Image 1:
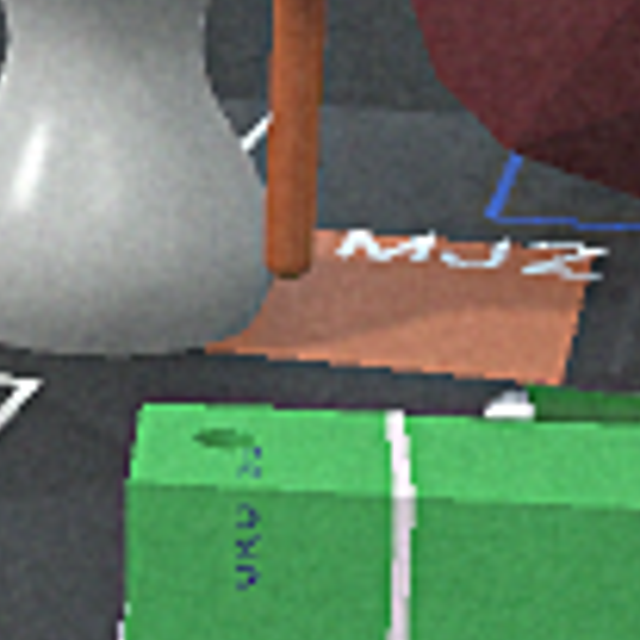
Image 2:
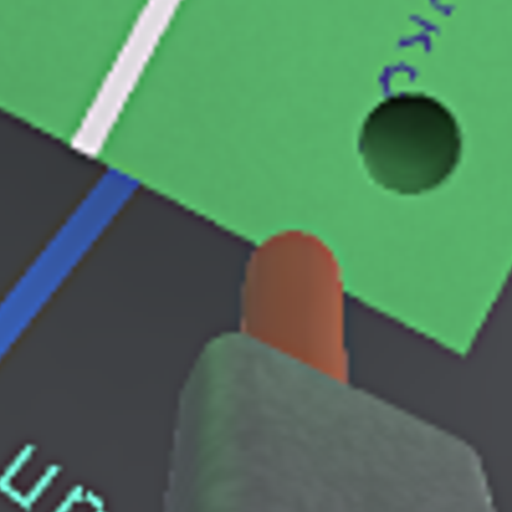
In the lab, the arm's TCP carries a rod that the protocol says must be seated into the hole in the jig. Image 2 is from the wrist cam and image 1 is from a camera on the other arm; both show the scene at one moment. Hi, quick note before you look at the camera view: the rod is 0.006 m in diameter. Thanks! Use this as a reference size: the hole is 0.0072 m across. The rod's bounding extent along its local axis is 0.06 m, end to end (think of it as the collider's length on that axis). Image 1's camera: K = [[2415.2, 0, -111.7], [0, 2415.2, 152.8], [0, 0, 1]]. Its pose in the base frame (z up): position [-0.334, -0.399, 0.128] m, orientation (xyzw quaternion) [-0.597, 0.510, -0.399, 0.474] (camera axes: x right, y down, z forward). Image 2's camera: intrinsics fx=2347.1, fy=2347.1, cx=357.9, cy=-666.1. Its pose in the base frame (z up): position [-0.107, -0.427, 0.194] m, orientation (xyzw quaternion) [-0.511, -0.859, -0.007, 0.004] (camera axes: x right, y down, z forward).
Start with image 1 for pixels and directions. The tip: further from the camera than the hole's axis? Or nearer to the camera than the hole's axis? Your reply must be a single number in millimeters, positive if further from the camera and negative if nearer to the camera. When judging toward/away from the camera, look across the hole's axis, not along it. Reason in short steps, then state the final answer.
Image 1: tip at [287, 278], hole at [225, 438]
Image 2: tip at [293, 265], hole at [409, 144]
Let g be the gap along the axis, d the offset away from image 1's camera, and s the offset to the right in image 1
s ≈ 6.6 mm
In image 1 it looks 19.2 mm out along the axis: 0.94 g + 0.34 d = 19.2
In image 2 it looks 6.4 mm out along the axis: 0.34 g + 0.78 d - 0.53 s = 6.4
Solving: g = 18.8 mm, d = 4.5 mm
Final answer: +4.5
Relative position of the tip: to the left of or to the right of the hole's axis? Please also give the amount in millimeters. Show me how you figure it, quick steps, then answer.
Tip at [287, 278], hole at [225, 438]
Gap along the axis ≈ 18.8 mm
Pushed straight in, it lands at [282, 427]
Its miss has a component of 55.9 px to the right
Scale that way ≈ 8.42 px/mm
Offset = 55.9 / 8.42 = 6.6 mm
Final answer: right, 6.6 mm
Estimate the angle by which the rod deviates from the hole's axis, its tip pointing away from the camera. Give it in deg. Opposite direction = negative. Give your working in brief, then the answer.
If it were straight, the rod would be seen about 74° from end-on
It's seen about 72° from end-on
Its rear end leans 74 - 72 = 2° nearer to the camera, so its tip points further from the camera
Final answer: +2
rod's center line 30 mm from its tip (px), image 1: [299, 32]
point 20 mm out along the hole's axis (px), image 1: [230, 277]
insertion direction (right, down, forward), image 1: [0.01, 0.97, 0.23]
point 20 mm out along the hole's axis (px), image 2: [421, 257]
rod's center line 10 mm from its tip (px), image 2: [292, 327]
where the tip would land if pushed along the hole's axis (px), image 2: [296, 158]
